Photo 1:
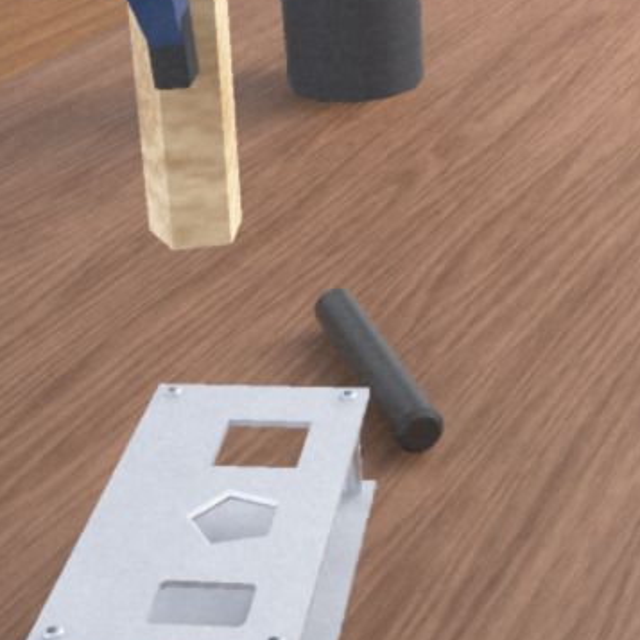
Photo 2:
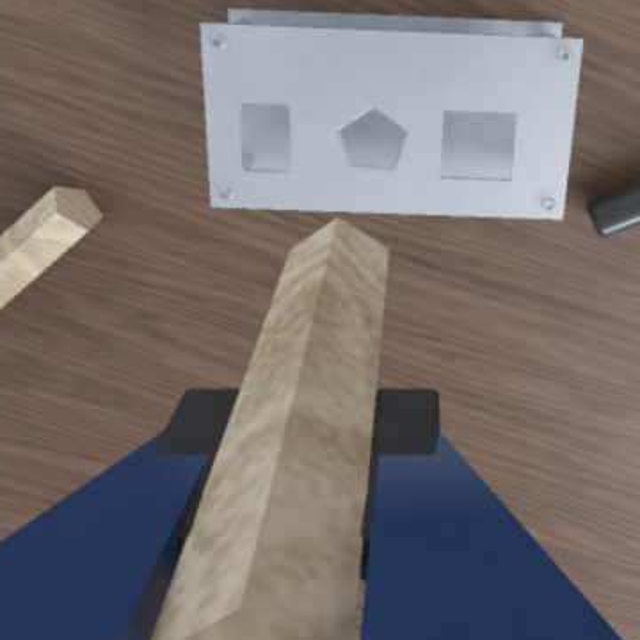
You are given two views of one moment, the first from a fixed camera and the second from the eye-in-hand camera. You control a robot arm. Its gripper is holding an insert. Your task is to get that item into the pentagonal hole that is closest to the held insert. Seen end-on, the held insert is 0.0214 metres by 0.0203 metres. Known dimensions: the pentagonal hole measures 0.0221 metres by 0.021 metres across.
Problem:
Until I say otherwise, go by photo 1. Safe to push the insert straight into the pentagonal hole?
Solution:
Not yet. Tilt the insert's back end 2° to the left, pivoting on its tip. Roll it 3° clockwise, as seen from its back end. Move the insert 0.5 mm to the right and 1.4 mm away from the viewer. Then guide it straight in.
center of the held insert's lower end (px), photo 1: (197, 230)
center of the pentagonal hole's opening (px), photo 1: (234, 516)
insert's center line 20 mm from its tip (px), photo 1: (191, 149)
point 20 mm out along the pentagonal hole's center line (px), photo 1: (226, 451)
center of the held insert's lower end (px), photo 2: (340, 262)
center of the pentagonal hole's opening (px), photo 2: (372, 142)
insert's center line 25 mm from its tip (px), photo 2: (325, 335)
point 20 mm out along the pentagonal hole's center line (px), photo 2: (367, 163)
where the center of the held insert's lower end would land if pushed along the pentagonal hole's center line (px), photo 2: (367, 142)
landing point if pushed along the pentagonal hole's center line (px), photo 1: (232, 520)

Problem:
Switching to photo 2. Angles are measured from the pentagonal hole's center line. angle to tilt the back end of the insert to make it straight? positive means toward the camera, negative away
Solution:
+2°

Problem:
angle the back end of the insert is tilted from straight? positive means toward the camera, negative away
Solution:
-2°
